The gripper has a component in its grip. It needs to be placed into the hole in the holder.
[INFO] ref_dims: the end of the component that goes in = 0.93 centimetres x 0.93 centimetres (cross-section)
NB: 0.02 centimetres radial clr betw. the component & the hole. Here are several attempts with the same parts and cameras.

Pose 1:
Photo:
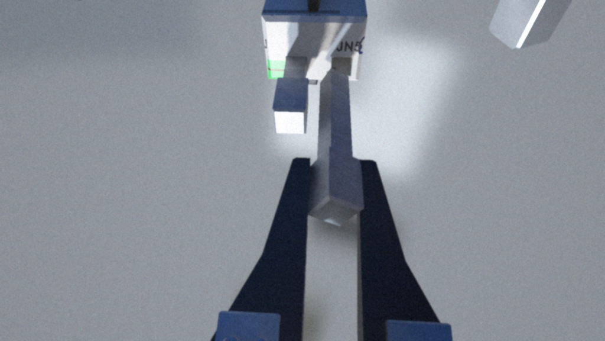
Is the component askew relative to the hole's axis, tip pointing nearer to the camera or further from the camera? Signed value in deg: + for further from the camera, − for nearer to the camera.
0
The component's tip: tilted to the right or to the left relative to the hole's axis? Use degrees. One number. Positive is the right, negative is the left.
0
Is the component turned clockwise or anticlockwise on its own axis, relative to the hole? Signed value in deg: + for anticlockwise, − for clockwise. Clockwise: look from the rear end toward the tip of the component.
-30
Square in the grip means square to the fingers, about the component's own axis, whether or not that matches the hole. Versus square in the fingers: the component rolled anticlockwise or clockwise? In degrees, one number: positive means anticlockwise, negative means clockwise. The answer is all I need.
-30
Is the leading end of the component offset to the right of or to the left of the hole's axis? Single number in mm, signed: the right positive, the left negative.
-3
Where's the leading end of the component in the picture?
(334, 79)
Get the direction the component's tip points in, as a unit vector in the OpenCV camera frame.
[0.06, -0.77, 0.64]

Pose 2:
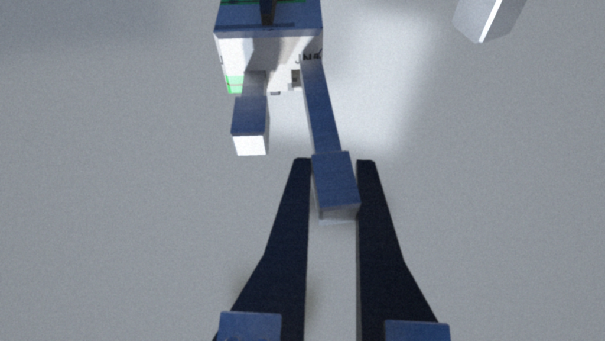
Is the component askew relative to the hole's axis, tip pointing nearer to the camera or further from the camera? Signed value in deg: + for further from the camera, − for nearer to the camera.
-4
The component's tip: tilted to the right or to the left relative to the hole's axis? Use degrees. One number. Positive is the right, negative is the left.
-5
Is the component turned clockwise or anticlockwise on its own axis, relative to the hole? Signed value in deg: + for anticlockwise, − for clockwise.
0
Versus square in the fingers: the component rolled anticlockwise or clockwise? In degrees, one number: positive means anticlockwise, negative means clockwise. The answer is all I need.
-1
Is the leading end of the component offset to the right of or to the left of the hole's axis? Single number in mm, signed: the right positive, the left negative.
4
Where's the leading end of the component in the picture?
(310, 68)
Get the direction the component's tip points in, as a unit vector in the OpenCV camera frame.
[-0.12, -0.84, 0.53]

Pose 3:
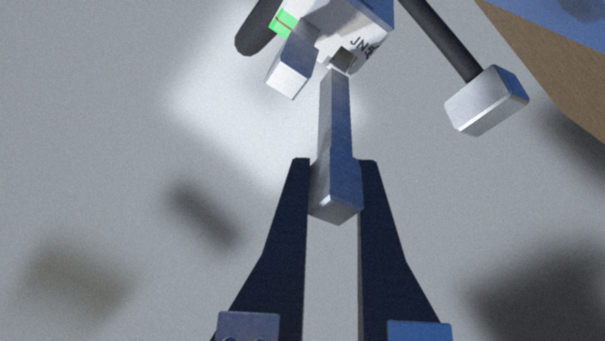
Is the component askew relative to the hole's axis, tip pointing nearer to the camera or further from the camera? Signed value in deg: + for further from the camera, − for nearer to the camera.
-3
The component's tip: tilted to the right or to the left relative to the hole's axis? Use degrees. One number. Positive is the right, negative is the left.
-7
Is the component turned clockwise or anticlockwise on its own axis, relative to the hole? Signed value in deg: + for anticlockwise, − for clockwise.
1
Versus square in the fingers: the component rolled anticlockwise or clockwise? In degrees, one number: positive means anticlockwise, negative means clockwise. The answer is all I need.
-32
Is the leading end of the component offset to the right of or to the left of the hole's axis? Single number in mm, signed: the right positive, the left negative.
-3
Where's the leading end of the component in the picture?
(334, 79)
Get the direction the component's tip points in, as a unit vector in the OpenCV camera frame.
[0.06, -0.77, 0.64]

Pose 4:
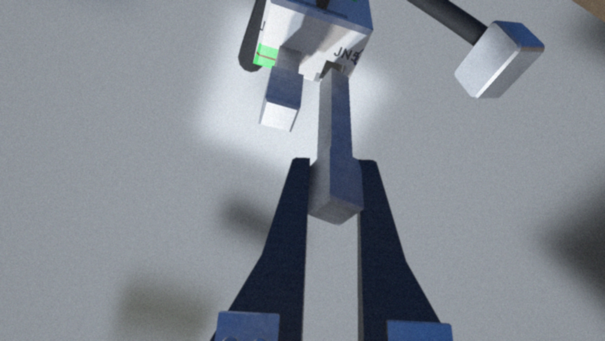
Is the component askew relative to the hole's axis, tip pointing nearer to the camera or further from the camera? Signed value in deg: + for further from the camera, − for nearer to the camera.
-1
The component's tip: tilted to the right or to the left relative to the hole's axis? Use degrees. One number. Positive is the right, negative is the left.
0
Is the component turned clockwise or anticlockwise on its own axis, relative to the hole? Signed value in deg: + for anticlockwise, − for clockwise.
-14
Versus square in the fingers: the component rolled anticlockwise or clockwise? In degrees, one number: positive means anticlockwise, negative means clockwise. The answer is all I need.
-32
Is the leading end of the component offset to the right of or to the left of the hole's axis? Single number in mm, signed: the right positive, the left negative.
1
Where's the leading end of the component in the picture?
(334, 79)
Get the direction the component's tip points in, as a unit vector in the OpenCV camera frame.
[0.06, -0.77, 0.64]

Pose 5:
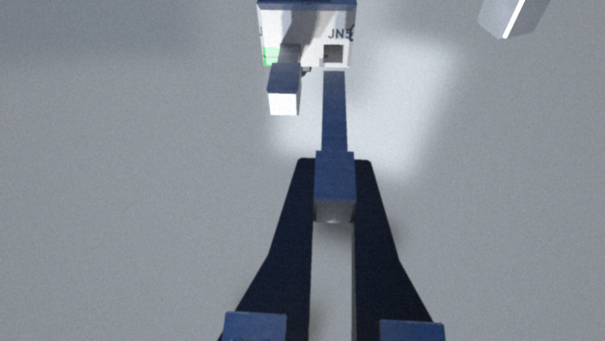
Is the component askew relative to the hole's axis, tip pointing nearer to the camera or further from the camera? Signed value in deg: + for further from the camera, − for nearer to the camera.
0
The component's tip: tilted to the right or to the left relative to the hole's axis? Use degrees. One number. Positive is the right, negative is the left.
0
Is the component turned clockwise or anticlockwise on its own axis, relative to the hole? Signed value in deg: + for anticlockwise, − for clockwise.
0
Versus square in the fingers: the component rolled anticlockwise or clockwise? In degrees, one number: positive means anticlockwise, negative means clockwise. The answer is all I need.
0
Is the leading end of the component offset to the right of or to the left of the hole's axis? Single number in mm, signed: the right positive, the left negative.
0
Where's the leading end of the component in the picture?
(333, 79)
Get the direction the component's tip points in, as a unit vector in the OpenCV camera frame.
[0.06, -0.77, 0.64]
